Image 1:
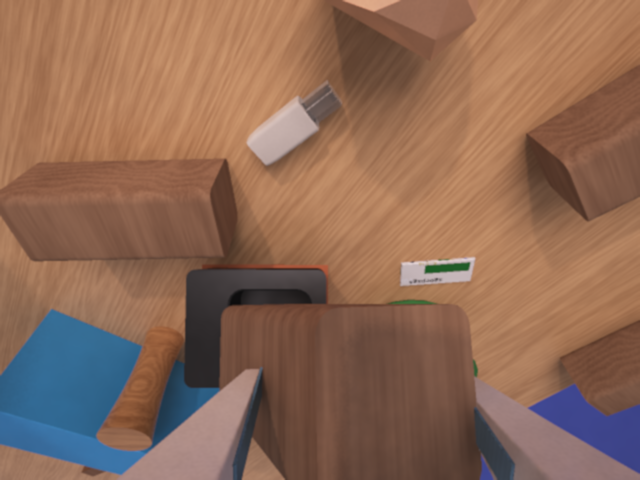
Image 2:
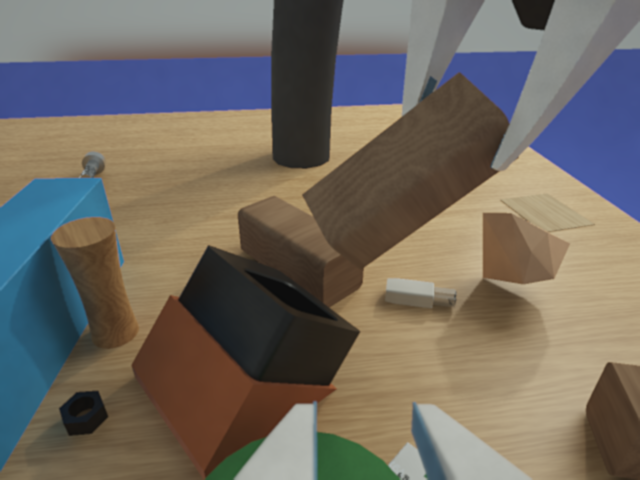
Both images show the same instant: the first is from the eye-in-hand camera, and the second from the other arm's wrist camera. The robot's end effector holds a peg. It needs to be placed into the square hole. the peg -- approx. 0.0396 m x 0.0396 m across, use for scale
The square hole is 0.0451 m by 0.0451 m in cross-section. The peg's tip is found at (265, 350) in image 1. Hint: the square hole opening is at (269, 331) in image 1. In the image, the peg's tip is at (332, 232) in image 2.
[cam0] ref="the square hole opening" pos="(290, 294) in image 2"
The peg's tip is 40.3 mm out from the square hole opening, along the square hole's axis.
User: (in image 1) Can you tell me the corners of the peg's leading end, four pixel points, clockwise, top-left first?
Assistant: (221, 305), (306, 303), (307, 391), (219, 403)
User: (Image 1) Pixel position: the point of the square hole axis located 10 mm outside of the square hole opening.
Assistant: (267, 335)
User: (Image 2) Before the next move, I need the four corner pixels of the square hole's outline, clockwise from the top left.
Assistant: (238, 266), (290, 283), (341, 321), (290, 308)
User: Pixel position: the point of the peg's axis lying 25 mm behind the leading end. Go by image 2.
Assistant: (369, 204)
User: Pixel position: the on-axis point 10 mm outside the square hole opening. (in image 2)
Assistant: (299, 278)
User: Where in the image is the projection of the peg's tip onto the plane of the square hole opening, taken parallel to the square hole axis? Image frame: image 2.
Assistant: (295, 297)
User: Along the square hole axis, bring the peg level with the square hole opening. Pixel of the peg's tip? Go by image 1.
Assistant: (275, 331)
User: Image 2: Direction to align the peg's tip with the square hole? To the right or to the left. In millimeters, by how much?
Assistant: Left, 2.9 mm
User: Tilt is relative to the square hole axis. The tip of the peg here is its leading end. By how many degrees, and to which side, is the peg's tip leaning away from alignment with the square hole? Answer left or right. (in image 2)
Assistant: 23 degrees, left
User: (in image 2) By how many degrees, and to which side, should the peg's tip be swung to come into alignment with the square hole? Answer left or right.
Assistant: 23 degrees, right
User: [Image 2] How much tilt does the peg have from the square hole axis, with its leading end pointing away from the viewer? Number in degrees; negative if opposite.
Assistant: 10
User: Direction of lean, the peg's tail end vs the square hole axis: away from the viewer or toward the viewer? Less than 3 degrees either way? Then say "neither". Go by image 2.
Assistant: Toward
